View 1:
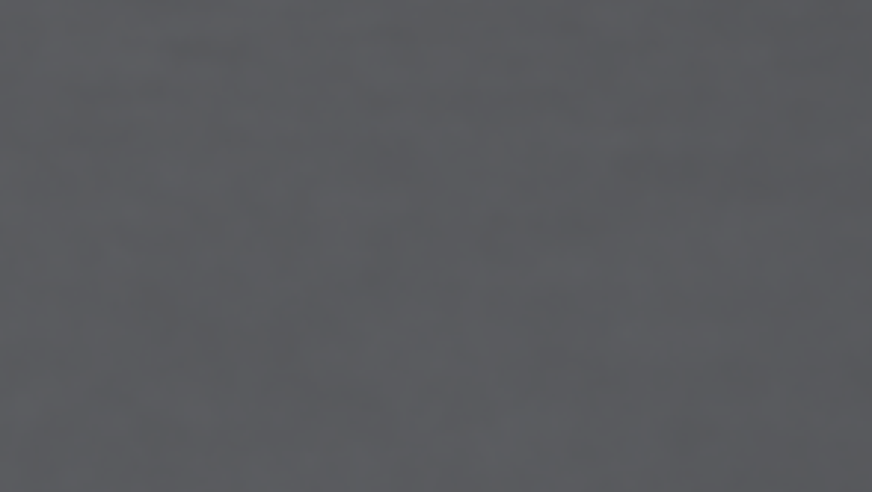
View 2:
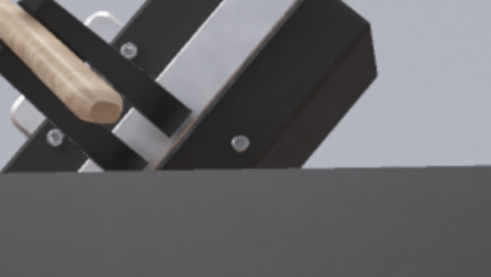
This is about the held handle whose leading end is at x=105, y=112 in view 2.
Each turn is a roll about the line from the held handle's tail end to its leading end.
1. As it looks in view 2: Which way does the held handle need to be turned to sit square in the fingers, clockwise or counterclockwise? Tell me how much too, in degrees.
28° clockwise
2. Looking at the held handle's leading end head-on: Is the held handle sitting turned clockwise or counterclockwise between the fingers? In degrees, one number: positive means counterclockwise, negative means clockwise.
+28
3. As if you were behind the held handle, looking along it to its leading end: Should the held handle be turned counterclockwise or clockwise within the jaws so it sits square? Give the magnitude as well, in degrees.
28° counterclockwise
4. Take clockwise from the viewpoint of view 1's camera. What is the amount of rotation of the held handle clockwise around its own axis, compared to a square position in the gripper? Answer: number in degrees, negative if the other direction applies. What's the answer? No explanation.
+28
